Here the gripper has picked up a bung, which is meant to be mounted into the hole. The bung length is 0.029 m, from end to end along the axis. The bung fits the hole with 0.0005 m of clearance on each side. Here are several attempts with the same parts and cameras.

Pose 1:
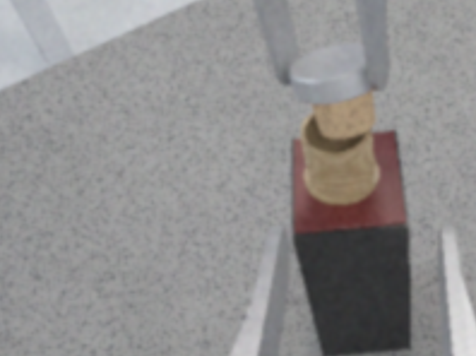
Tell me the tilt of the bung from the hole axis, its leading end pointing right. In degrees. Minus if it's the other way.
6
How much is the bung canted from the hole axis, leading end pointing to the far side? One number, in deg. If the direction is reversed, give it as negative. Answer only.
-19
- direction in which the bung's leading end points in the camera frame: [0.18, 0.80, 0.57]

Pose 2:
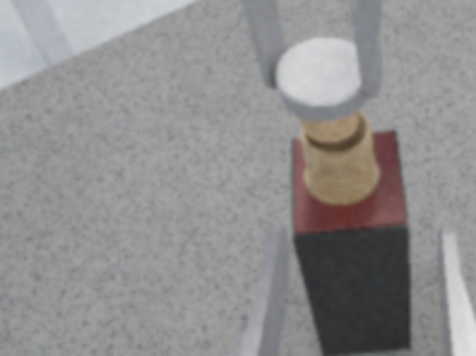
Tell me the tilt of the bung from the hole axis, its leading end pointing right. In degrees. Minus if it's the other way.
0
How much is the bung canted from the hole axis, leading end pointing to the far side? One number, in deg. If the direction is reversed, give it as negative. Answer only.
3
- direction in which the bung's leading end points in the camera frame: [0.03, 0.55, 0.84]
